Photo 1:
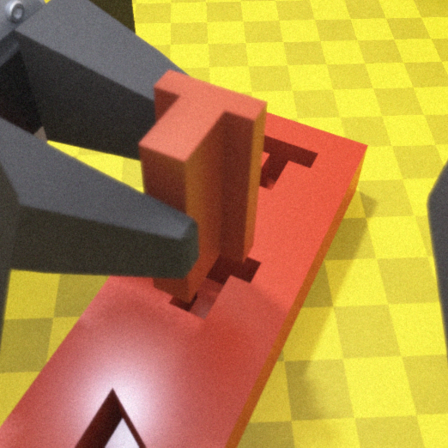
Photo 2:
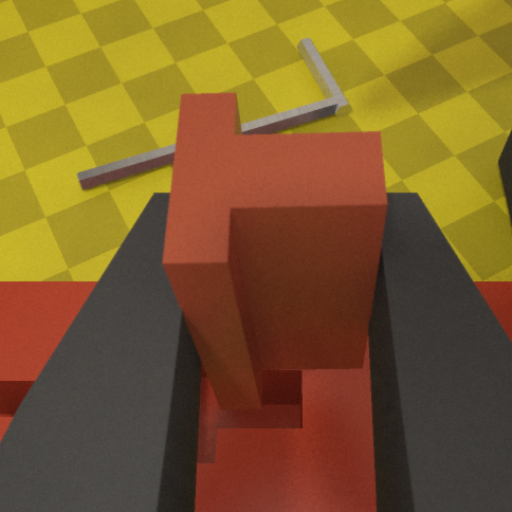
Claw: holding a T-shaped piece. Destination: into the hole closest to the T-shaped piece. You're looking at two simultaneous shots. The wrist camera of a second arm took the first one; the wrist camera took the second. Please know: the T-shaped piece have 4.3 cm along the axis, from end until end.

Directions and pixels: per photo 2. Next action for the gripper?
Swing the T-shaped piece's upper end 2° right, pivoting on its tip. Move the T-shaped piece 9.3 mm left and 0.9 mm towards the camera. Then slide it straight in.
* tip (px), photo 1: (193, 261)
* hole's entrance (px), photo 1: (206, 278)
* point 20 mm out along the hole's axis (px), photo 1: (205, 232)
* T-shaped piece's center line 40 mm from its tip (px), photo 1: (191, 128)
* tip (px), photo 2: (292, 341)
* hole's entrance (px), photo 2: (239, 398)
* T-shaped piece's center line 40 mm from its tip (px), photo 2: (279, 185)
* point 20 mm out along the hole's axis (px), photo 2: (231, 355)
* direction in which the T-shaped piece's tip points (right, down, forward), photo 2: [0.04, 0.53, 0.85]
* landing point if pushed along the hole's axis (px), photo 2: (291, 388)
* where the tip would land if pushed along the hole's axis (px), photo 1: (196, 308)
